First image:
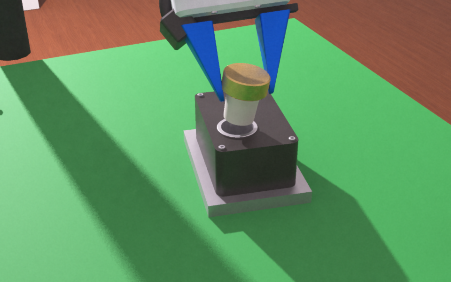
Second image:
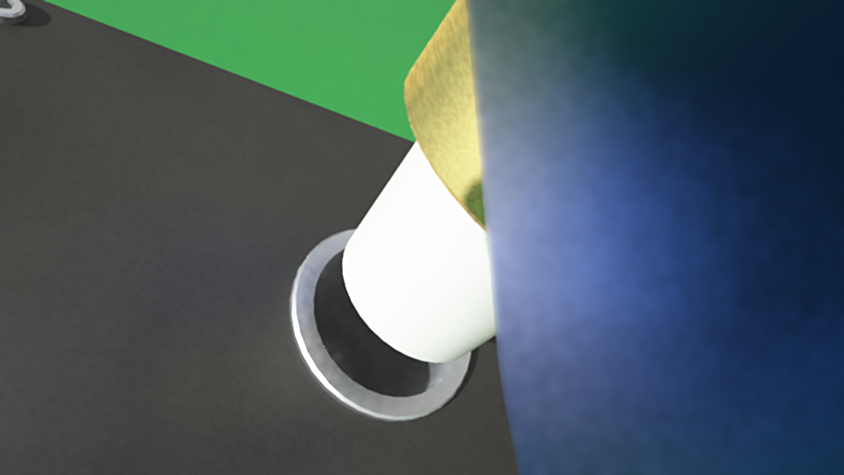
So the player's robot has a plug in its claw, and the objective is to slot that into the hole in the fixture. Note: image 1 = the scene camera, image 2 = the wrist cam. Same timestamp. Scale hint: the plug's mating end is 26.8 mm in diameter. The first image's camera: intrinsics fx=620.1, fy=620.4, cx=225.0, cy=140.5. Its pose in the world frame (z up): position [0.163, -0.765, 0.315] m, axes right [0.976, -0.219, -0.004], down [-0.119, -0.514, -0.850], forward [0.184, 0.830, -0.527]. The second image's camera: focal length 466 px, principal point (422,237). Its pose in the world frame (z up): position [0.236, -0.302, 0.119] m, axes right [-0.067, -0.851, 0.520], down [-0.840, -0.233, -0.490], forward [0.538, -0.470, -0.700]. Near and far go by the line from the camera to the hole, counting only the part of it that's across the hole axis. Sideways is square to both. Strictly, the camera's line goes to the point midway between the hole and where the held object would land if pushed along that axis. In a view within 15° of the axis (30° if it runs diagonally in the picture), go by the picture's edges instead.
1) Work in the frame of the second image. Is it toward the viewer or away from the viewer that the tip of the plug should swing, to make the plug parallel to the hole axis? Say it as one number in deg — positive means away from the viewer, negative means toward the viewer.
8

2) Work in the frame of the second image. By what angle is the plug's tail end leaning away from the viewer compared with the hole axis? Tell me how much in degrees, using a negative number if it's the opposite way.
8

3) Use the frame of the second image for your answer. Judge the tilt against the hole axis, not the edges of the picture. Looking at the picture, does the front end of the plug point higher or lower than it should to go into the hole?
lower

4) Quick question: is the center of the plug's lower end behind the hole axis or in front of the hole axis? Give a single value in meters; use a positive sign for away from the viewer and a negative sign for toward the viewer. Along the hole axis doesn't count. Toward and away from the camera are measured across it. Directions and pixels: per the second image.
0.0007

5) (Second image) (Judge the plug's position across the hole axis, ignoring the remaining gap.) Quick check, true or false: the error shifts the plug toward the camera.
False

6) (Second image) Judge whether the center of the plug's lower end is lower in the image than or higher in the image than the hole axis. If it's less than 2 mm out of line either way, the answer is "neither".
neither

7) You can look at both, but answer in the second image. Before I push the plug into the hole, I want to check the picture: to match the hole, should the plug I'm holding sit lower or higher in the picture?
lower
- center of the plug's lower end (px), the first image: (238,117)
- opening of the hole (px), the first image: (237,126)
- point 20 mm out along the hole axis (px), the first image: (237,105)
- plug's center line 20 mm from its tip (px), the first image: (242,96)
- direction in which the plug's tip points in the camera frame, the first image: [-0.15, 0.83, 0.54]
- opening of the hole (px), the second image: (392,313)
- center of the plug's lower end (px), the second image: (416,286)
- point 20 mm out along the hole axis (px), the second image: (461,258)
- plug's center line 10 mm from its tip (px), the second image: (454,249)
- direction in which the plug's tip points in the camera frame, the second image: [-0.55, 0.60, 0.59]
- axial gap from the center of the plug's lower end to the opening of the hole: 0.0082 m
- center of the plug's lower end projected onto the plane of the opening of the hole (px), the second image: (391,307)
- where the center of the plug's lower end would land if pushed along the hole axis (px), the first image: (238,126)
